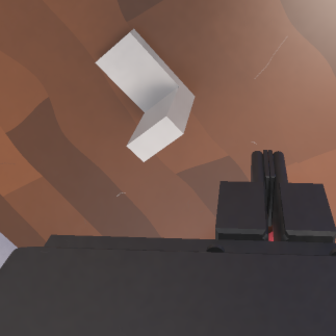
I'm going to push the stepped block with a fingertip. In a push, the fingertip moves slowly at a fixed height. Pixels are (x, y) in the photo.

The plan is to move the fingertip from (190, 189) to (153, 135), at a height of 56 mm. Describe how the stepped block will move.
It slides along with almost no turn.
